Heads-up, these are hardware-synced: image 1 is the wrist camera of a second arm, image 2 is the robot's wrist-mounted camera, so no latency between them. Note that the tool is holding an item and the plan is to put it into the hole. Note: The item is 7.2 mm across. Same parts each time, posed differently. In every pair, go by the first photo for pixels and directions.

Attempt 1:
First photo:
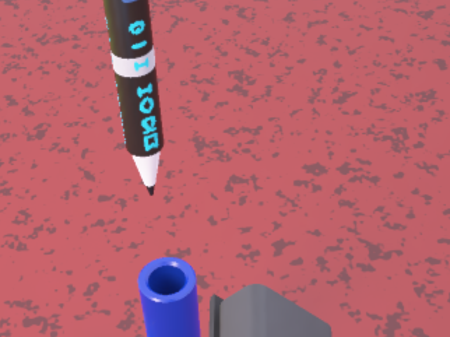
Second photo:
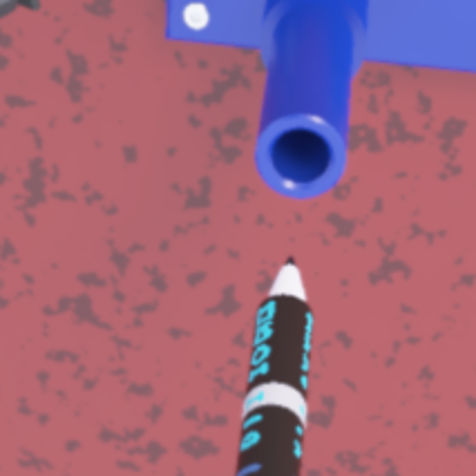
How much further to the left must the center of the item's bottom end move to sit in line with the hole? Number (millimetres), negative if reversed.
-0.9

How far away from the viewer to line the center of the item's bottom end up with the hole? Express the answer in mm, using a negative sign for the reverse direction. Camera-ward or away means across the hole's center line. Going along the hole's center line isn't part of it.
1.6

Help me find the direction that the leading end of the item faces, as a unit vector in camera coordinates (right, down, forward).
[0.09, 0.68, 0.72]

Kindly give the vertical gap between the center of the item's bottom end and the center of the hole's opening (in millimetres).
28.5

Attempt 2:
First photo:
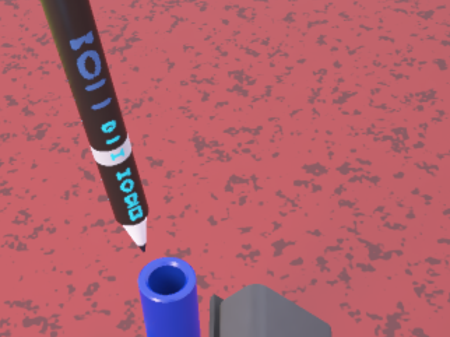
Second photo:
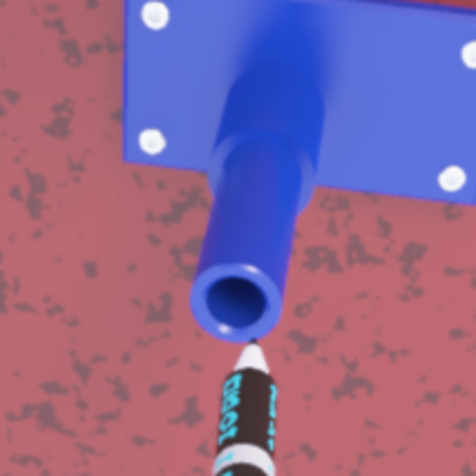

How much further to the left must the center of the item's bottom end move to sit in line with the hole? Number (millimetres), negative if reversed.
-4.2

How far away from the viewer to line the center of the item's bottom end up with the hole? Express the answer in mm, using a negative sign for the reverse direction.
0.4

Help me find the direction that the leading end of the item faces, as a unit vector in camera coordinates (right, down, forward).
[0.18, 0.62, 0.76]

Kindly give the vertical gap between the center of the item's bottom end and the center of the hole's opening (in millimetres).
10.8
